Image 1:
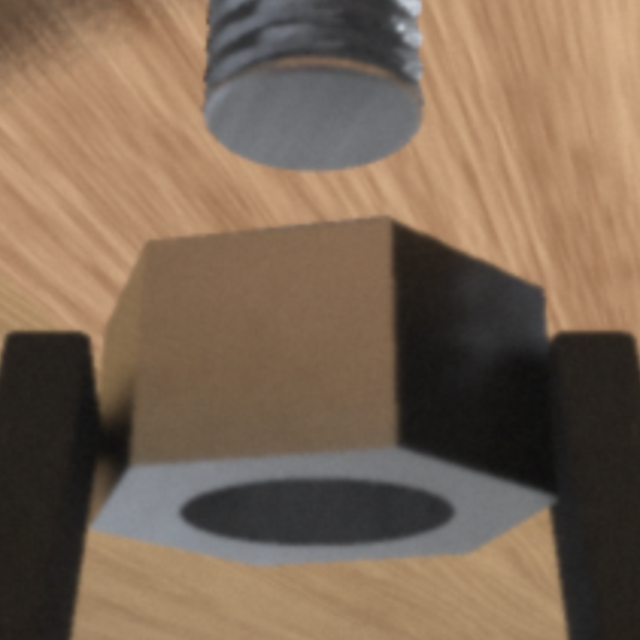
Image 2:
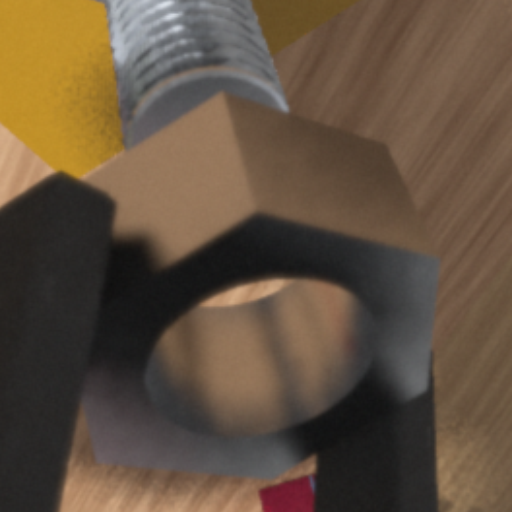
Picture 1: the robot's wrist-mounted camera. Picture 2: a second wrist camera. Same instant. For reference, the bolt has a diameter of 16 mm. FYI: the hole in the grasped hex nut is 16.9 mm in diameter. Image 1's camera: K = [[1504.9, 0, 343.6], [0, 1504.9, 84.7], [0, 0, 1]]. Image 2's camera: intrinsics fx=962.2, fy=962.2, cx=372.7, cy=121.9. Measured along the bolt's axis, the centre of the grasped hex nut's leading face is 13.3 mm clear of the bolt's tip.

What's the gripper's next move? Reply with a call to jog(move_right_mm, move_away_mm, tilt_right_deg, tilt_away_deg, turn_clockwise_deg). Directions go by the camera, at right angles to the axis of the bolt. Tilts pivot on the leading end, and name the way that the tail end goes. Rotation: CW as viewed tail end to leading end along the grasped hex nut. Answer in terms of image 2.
jog(0.1, 0.4, 0, 0, 0)

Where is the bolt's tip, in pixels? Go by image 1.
[313, 125]

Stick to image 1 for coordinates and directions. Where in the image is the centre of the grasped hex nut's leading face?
[318, 305]

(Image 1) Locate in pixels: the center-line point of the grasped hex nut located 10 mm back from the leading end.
[317, 456]

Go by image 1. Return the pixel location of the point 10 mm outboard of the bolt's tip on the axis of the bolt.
[312, 257]

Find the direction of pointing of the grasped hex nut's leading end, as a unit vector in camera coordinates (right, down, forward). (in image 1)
[-0.01, -0.87, 0.50]

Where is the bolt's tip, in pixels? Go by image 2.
[211, 140]

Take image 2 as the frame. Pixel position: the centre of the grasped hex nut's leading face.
[233, 234]

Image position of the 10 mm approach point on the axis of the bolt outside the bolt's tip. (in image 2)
[229, 211]

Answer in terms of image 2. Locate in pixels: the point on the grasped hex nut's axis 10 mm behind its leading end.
[255, 325]

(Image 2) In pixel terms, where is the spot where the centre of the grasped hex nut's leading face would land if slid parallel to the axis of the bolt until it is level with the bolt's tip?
[209, 138]

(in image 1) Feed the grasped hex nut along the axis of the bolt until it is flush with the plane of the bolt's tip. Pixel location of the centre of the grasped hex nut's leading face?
[319, 125]

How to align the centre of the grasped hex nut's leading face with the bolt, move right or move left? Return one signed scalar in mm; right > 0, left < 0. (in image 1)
-0.4
